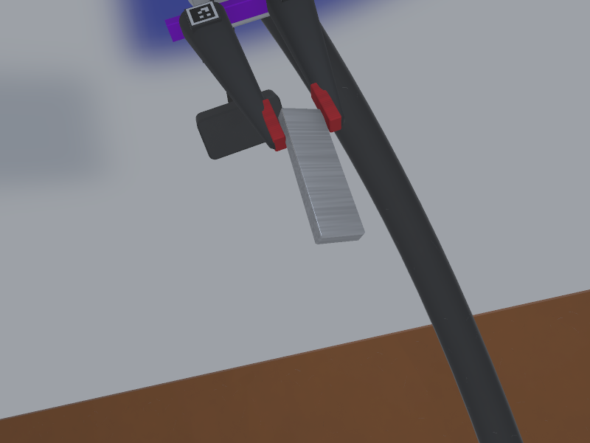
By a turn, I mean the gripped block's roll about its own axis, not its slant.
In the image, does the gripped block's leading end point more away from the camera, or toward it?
Toward
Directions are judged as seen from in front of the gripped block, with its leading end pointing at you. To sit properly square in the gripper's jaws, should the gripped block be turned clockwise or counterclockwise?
Counterclockwise
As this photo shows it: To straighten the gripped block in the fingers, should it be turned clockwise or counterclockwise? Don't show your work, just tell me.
Counterclockwise
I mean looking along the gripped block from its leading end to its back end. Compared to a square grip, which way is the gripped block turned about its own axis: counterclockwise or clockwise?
Clockwise
